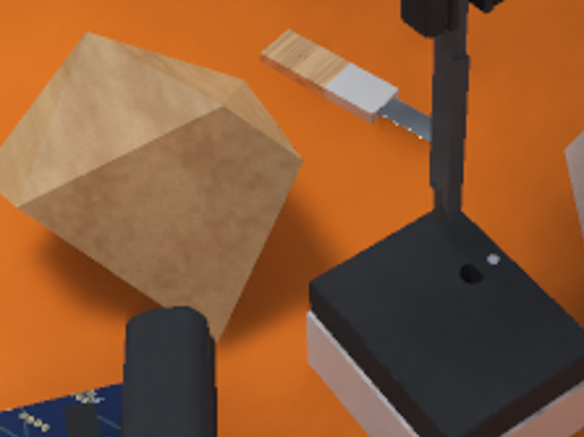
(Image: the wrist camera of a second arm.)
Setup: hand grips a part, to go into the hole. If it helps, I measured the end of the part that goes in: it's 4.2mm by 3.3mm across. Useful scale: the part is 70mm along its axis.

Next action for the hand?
Swing the part's back end 2.2° right and 7.1° to the near side, pivoting on its lower end. Turn it 15.8° counterclockwise, as seen from its back end. Shift the part 6.1 mm right and 7.0 mm to the near side. Then slide it straight in.
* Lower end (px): [444, 215]
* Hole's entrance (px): [472, 273]
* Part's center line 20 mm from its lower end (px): [447, 132]
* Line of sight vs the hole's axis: 36.5°
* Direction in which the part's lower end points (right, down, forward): [0.09, 0.77, 0.63]
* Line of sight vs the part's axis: 46.0°
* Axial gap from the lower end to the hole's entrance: 7.2 mm
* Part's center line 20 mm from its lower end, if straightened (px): [451, 142]
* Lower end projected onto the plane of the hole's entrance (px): [441, 239]
